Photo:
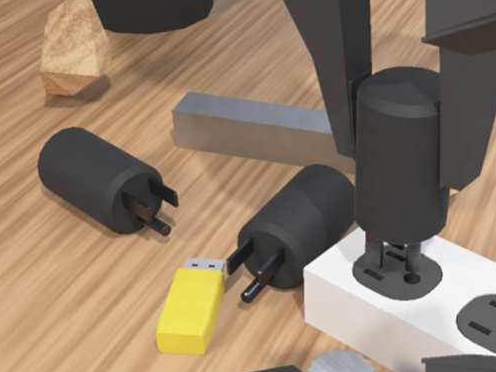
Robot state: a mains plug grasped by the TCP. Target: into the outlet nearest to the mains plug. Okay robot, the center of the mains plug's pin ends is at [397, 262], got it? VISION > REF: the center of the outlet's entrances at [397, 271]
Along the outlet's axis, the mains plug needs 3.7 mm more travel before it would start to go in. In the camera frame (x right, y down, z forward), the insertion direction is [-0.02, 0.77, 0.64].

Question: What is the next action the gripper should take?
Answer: It's lined up and straight, so push it straight in.
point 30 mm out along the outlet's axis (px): [403, 196]
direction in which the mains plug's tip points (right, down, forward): [-0.02, 0.77, 0.63]
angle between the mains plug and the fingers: 5.9 degrees
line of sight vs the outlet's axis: 51.1 degrees
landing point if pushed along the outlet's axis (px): [396, 270]
